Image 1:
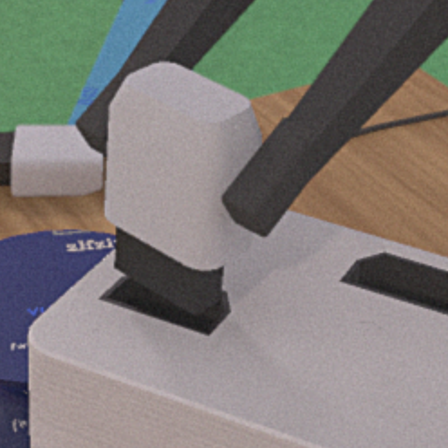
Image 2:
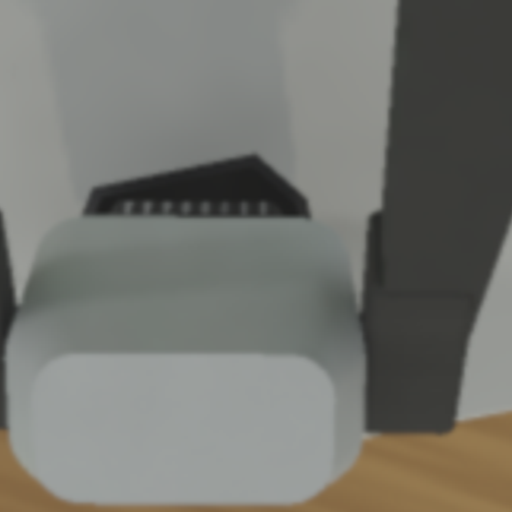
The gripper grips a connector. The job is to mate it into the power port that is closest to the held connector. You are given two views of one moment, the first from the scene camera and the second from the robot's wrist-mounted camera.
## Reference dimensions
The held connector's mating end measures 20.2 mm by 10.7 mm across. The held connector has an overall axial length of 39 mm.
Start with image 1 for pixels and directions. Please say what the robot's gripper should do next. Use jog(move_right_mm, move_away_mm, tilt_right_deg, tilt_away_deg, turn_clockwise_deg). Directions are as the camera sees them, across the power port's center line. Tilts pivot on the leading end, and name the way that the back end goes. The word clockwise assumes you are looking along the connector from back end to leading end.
jog(-0.4, 0.7, -2, 1, -13)
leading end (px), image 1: (174, 280)
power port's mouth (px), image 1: (171, 298)
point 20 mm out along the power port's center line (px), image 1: (174, 205)
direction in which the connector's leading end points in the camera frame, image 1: [-0.12, 0.90, 0.41]
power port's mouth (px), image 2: (190, 237)
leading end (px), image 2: (196, 256)
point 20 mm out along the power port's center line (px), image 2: (175, 314)
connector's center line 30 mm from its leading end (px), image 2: (187, 381)
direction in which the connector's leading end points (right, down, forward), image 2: [-0.01, -0.40, 0.92]
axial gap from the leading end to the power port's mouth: 0.0044 m
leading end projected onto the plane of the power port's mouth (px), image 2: (199, 240)
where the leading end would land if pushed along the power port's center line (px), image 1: (173, 300)
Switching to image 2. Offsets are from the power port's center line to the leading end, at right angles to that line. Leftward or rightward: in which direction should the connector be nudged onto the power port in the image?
Leftward
